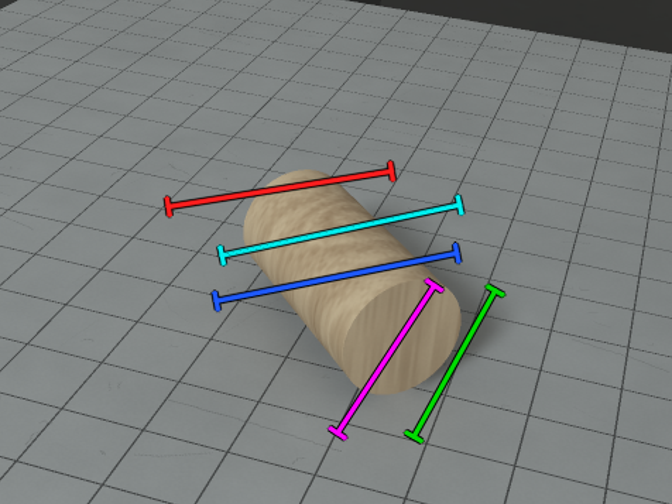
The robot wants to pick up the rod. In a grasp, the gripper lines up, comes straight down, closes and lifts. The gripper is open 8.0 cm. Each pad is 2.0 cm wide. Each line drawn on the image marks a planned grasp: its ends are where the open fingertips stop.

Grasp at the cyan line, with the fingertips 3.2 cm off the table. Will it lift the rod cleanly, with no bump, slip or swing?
No
